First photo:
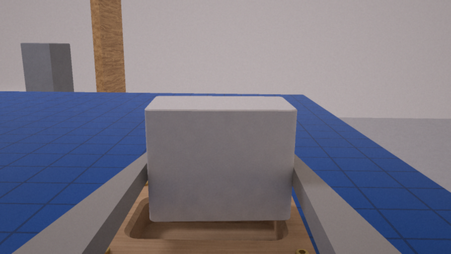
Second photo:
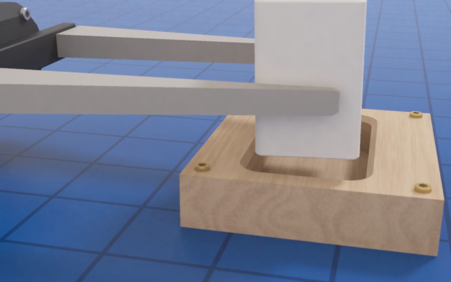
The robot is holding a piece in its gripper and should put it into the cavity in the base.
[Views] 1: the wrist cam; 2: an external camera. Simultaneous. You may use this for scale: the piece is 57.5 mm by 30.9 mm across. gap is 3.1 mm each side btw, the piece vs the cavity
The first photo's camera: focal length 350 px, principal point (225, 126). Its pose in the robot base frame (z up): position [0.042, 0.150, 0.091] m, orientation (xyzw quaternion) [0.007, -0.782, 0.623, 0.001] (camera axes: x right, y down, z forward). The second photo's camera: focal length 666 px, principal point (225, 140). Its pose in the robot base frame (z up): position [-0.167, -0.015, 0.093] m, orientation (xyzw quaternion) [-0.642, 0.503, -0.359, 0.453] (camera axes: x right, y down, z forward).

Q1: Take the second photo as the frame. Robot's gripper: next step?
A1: Roll the piece 3° clockwise, as seen from its back end. Move the piece 5.1 mm away from the camera. Then push it straight in.

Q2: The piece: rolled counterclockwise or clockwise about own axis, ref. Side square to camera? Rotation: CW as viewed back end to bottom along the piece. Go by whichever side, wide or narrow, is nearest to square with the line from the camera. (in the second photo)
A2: clockwise

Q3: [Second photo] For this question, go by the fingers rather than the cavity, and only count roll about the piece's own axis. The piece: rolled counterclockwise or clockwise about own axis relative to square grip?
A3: counterclockwise
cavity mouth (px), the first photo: (208, 215)
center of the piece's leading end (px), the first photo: (219, 204)
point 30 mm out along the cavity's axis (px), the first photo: (208, 151)
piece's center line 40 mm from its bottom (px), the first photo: (220, 116)
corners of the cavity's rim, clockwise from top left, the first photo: (146, 196), (274, 198), (285, 238), (125, 236)
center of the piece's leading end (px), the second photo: (312, 128)
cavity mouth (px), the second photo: (314, 139)
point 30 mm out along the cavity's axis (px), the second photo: (319, 53)
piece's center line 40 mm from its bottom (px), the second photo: (314, 7)
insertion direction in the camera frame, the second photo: [0.00, 0.94, 0.33]
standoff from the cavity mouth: 5.7 mm
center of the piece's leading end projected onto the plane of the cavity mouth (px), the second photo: (311, 144)
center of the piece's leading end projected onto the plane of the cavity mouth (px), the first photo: (219, 215)
